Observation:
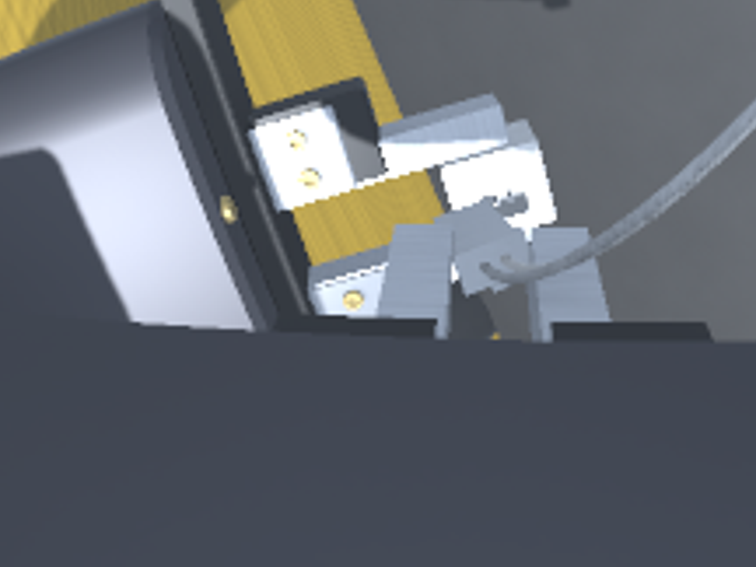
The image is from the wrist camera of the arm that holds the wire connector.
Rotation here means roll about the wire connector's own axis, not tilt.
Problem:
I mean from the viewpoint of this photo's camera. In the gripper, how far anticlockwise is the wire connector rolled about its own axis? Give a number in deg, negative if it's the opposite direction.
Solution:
19
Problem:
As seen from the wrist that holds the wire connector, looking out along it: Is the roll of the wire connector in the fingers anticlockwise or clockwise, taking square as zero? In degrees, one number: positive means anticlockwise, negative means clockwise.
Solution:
19
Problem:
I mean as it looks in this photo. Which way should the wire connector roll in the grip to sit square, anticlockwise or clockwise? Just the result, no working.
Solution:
Clockwise
